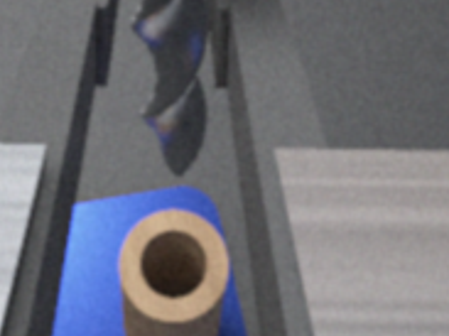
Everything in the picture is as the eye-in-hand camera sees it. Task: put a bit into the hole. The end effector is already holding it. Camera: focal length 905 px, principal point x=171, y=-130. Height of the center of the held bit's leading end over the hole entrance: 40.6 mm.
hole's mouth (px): x=173, y=263
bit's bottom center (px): x=175, y=146
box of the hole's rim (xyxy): [139, 229, 207, 298]
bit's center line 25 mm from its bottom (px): x=172, y=85
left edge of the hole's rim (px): x=139, y=261
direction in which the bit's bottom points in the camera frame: [0.02, 0.66, 0.75]
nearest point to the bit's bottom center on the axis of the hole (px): x=177, y=181
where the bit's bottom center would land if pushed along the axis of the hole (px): x=171, y=231
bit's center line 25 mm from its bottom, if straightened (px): x=177, y=79
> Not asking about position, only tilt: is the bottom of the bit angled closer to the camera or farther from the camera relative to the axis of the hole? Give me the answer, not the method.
farther
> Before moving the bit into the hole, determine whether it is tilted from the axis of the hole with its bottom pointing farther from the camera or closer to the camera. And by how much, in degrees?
3° farther
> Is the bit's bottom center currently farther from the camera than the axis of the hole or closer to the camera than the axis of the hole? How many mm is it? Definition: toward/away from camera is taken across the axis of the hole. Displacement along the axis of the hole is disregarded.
7.1 mm farther
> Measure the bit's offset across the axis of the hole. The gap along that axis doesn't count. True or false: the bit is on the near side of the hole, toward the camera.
False
